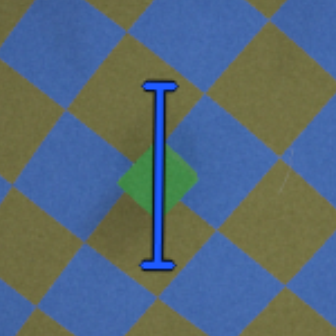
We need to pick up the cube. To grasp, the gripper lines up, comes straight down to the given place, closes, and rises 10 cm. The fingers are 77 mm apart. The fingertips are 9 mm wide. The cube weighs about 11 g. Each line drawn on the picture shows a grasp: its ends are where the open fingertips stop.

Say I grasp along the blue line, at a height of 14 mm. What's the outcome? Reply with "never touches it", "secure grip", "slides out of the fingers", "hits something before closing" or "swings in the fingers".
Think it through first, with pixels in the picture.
Open fingertips: (157, 265) and (160, 86)
Way in: clear.
The fingers overlap it by 9 mm from their tips.
Width at the pads: 32 mm
Once gripped, the pads press on it head-on.
Weight: about 11 g
Center of mass: (158, 177), 0 mm horizontally from the middle of where it's gripped
The pads can hold that.
Answer: secure grip
